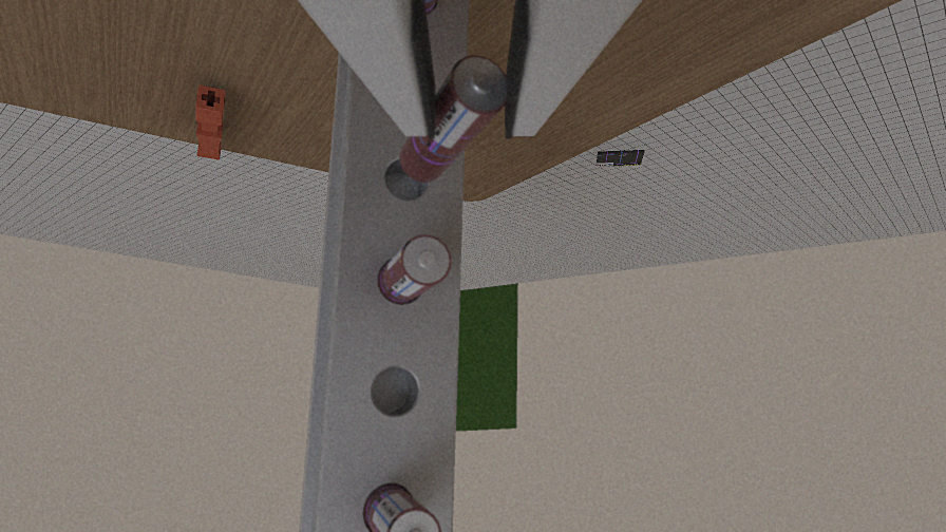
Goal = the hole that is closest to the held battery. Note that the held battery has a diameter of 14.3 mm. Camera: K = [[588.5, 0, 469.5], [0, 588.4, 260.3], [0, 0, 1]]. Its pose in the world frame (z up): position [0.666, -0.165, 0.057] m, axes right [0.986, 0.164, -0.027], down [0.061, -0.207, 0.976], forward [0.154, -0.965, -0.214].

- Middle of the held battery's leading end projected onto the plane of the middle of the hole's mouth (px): (406, 184)
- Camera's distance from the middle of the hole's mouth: 20.4 cm
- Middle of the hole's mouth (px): (407, 178)
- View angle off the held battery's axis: 25°
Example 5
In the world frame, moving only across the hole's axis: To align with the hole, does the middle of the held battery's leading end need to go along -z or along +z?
-z
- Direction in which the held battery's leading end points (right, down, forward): [-0.34, 0.18, 0.92]
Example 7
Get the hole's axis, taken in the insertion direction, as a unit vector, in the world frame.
[-0.15, -0.99, 0.00]
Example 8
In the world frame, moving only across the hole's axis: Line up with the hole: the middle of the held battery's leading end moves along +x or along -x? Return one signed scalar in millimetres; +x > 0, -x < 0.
0.1
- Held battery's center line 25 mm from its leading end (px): (447, 127)
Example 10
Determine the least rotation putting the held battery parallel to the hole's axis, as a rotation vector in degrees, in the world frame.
[-1, 0, 2]
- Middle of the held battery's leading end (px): (422, 160)
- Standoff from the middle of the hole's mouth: 23.8 mm
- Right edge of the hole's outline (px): (428, 180)
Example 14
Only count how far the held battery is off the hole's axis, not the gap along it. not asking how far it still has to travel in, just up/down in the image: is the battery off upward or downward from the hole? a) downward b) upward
a
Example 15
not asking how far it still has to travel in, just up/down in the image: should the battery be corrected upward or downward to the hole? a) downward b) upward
b
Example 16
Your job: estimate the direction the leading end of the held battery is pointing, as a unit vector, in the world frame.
[-0.18, -0.98, -0.01]
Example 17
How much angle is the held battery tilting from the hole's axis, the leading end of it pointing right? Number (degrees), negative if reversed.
-2
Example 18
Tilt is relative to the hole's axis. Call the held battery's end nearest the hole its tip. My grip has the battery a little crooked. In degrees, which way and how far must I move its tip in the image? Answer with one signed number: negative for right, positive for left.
-2°
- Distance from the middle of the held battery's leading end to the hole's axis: 2.3 mm
